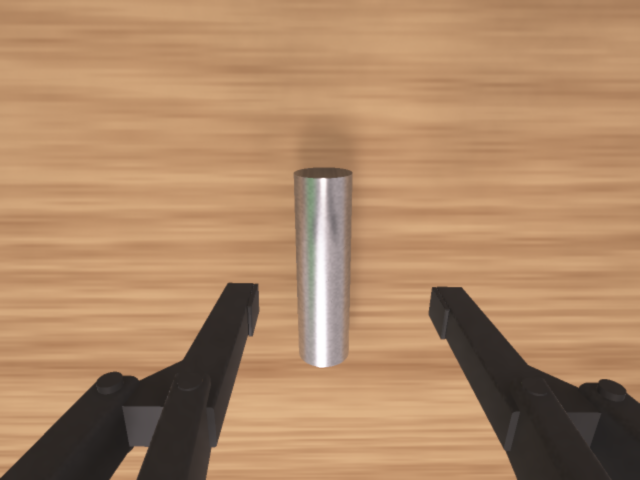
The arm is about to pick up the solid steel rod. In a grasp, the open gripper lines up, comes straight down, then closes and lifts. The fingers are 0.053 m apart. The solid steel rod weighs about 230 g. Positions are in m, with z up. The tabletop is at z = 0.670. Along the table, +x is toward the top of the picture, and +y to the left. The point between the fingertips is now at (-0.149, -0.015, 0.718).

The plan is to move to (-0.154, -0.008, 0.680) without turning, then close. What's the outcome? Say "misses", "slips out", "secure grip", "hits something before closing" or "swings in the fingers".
secure grip

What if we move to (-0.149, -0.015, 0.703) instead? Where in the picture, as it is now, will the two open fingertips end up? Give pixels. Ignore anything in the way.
(265, 276) and (418, 278)

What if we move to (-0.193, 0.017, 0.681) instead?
(200, 346) and (322, 348)

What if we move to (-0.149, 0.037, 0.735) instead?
(54, 328) and (253, 331)

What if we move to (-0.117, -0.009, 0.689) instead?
(248, 175) and (399, 179)

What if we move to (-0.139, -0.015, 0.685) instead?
(269, 230) and (409, 233)

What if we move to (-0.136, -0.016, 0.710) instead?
(262, 246) and (428, 250)
